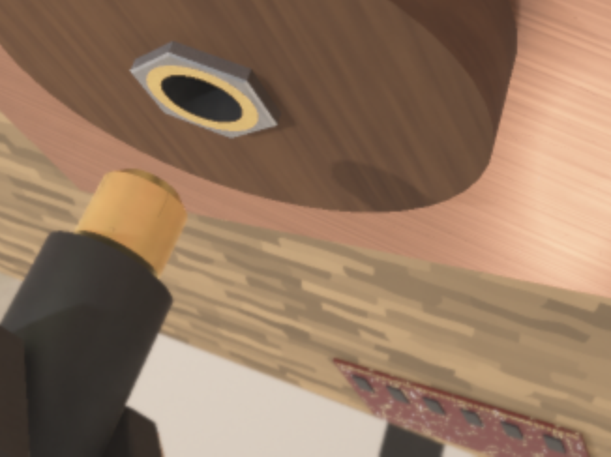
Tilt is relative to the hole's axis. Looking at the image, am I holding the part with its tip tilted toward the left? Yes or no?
No
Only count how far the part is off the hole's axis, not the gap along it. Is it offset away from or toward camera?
Toward
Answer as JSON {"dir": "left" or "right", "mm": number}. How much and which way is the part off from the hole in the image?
{"dir": "left", "mm": 1.9}
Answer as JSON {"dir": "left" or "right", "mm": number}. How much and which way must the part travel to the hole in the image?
{"dir": "right", "mm": 1.9}
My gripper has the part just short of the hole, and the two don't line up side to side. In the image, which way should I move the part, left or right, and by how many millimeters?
Right, 1.9 mm
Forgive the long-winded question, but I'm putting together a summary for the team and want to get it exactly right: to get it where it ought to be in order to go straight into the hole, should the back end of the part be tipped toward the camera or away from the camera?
Away
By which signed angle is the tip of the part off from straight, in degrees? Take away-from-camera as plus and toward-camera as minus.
+3°
